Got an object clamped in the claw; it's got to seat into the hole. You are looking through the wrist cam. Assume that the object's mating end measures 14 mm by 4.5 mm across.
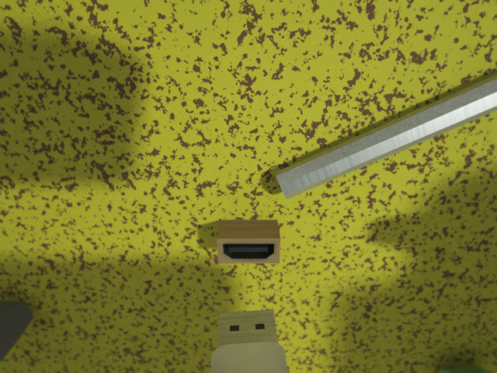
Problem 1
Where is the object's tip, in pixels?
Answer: [246, 315]

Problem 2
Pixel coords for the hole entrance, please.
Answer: [248, 251]

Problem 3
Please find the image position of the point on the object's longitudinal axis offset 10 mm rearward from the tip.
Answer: [248, 357]

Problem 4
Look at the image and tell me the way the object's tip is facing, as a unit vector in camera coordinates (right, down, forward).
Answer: [-0.07, -0.59, 0.80]

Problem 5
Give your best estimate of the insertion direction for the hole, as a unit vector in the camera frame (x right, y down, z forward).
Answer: [0.00, -0.37, 0.93]

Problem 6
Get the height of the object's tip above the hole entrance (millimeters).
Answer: 12 mm

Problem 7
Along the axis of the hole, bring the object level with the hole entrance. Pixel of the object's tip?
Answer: [247, 282]

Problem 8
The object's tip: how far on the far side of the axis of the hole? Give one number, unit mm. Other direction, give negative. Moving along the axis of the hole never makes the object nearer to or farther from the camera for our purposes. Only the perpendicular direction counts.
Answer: 11

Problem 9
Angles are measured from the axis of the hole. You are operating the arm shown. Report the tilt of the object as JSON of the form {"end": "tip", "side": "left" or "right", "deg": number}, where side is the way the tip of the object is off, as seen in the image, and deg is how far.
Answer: {"end": "tip", "side": "left", "deg": 4}

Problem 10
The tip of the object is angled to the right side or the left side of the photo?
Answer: It is angled to the left side.

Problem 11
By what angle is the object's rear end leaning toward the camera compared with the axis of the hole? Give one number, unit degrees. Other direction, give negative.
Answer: -15

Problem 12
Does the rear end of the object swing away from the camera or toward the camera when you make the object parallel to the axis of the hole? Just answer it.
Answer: toward
